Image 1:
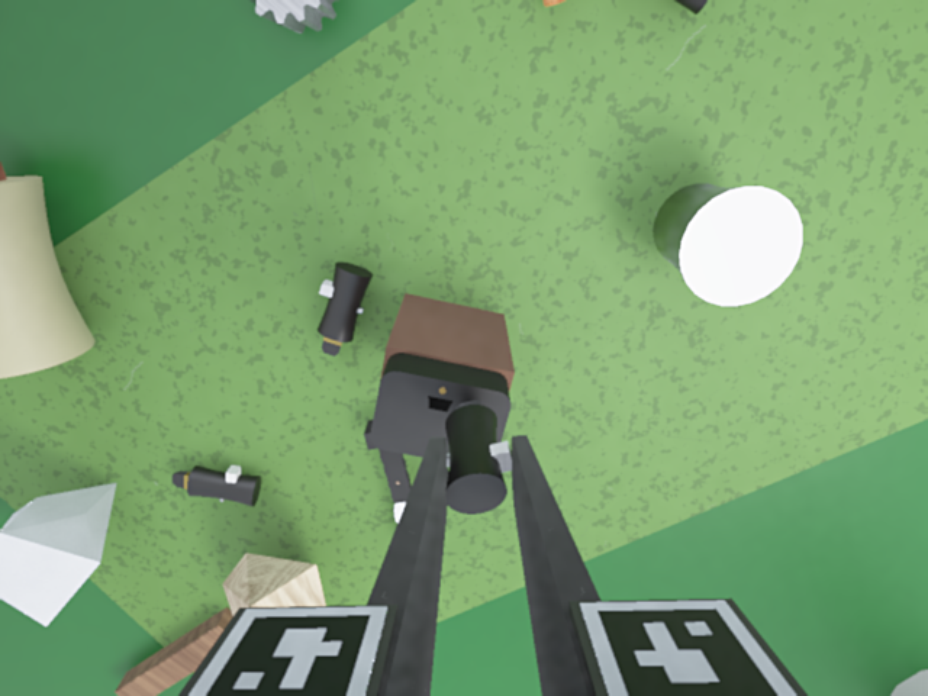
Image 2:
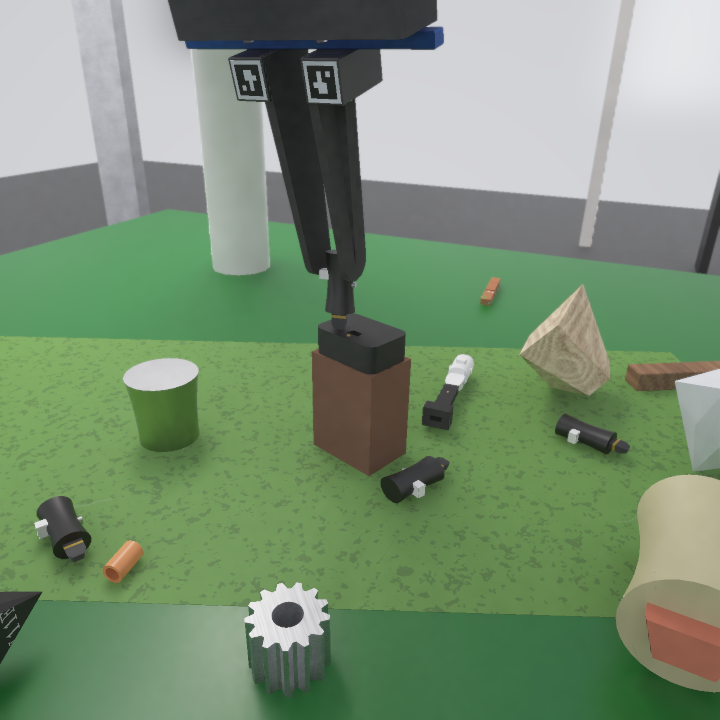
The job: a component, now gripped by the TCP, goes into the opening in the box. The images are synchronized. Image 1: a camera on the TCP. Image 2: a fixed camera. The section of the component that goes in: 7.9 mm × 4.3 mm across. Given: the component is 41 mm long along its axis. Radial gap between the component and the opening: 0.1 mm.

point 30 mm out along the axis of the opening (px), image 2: (355, 277)
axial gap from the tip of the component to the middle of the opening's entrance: 0 mm
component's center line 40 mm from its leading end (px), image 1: (475, 493)
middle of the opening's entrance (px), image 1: (439, 404)
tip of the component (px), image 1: (469, 405)

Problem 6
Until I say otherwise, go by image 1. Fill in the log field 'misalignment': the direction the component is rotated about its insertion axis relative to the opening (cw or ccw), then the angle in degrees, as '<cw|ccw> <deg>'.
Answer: ccw 29

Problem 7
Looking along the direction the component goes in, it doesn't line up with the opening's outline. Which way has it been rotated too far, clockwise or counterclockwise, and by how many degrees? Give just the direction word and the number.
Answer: counterclockwise 29
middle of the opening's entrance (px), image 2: (355, 333)
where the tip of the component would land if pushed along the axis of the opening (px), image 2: (339, 329)
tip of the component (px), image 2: (339, 328)
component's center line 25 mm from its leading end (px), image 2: (340, 282)
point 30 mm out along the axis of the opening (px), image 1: (433, 458)

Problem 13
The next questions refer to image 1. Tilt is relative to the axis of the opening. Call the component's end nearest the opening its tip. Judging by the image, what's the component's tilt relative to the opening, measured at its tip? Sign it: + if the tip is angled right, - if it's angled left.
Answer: -2°
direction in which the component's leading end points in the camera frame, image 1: [-0.03, -0.47, 0.88]

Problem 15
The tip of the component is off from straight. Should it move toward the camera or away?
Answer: away

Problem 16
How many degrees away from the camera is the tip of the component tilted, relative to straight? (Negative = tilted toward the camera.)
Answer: -5°
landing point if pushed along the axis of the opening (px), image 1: (469, 404)

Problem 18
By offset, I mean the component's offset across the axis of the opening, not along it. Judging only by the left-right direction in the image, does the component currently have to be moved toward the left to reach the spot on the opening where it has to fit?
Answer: Yes

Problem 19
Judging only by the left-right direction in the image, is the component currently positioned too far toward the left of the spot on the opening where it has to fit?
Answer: No

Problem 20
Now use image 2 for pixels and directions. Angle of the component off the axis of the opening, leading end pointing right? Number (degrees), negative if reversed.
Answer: -1
